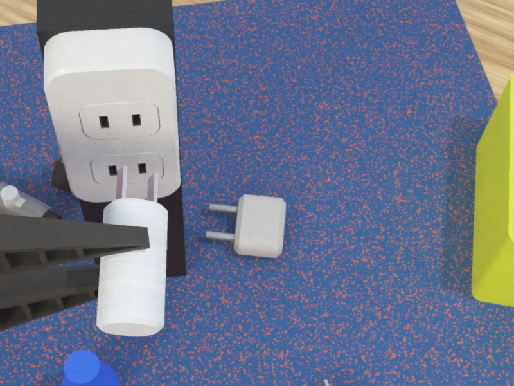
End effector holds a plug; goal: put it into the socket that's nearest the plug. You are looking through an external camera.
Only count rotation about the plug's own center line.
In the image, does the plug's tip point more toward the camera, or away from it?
Away
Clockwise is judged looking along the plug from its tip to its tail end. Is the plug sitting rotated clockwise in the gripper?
No
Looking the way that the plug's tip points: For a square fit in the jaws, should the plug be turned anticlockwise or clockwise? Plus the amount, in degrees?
27° anticlockwise
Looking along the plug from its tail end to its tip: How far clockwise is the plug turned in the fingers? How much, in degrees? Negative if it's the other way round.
27
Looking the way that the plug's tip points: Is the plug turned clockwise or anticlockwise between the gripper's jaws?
Clockwise
